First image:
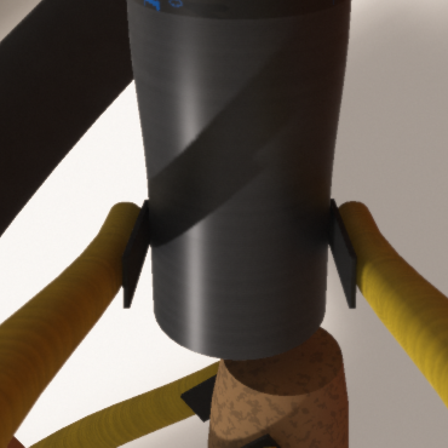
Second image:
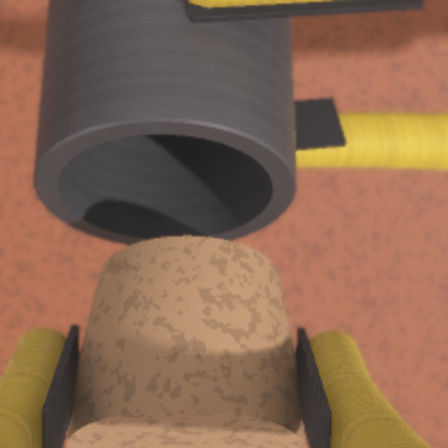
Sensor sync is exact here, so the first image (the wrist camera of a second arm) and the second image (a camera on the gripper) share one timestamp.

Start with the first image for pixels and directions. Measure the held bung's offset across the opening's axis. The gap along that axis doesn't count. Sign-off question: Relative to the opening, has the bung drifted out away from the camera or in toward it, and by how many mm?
In toward the camera, 4.9 mm
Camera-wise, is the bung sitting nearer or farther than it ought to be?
nearer
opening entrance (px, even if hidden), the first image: (239, 304)
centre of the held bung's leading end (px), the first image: (282, 353)
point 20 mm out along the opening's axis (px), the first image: (239, 379)
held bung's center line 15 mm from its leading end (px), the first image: (279, 409)
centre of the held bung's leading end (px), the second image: (189, 278)
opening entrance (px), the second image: (165, 191)
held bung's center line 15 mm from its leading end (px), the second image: (187, 378)
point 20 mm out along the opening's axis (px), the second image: (161, 325)
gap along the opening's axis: 8.7 mm
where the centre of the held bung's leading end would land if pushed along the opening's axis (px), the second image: (190, 224)
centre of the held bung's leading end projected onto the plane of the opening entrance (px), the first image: (283, 319)
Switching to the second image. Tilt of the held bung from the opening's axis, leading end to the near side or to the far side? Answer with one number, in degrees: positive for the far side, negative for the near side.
1
